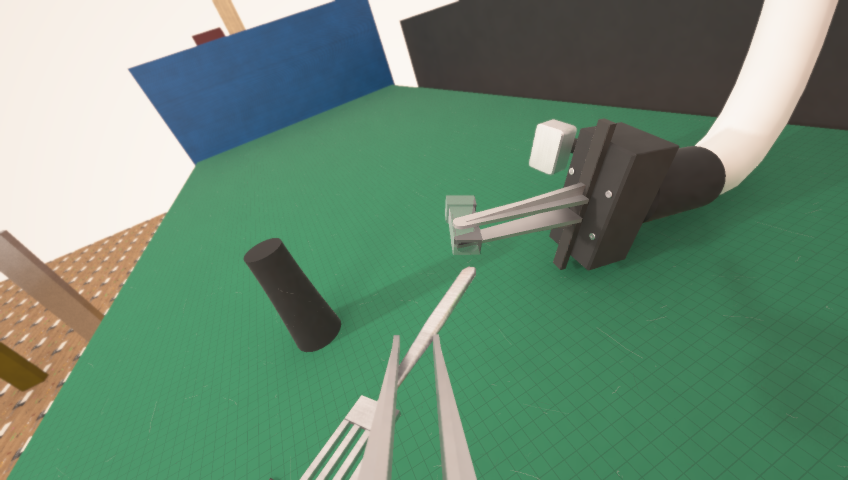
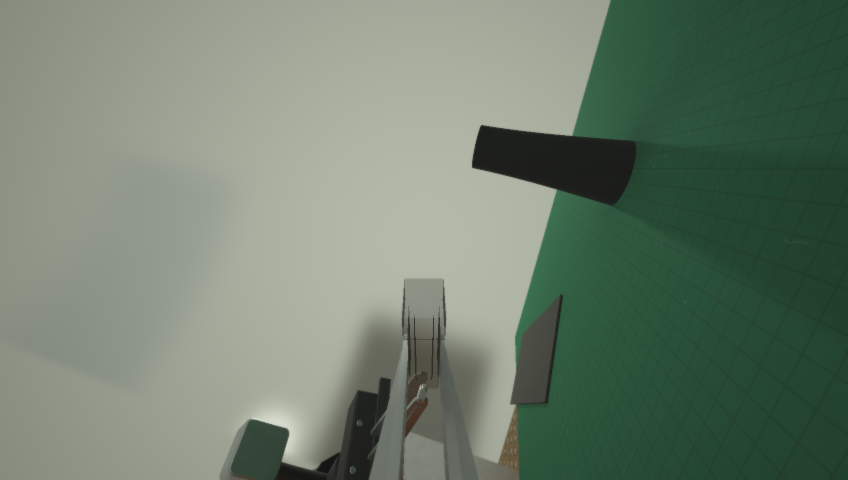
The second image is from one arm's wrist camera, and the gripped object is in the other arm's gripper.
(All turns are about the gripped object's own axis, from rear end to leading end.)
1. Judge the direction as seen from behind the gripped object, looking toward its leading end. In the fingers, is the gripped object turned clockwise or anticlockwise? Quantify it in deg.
17.5 degrees anticlockwise

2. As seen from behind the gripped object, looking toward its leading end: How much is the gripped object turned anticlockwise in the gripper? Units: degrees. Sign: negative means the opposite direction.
17.5
